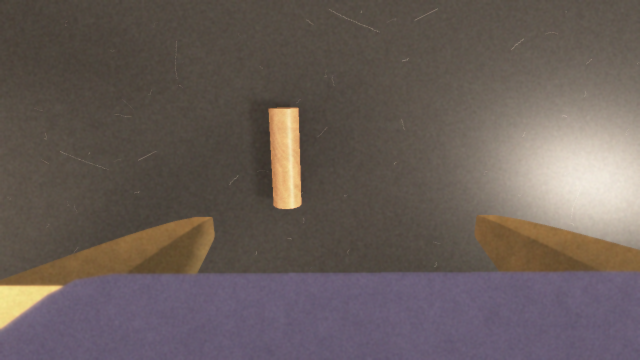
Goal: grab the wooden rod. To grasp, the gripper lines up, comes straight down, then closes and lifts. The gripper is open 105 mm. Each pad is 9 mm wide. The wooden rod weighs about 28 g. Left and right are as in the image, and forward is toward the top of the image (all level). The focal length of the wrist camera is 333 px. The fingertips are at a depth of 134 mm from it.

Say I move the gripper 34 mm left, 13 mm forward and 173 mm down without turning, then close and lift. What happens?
It's held firmly, and lifts cleanly.

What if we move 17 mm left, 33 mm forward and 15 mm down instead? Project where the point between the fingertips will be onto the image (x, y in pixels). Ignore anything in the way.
(301, 138)

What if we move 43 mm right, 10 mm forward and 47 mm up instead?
(523, 261)

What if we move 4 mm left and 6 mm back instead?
(334, 239)

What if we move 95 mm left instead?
(108, 225)

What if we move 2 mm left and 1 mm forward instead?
(338, 223)

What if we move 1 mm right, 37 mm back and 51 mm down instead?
(339, 251)

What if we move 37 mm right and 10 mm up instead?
(446, 237)

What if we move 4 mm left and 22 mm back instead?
(333, 274)
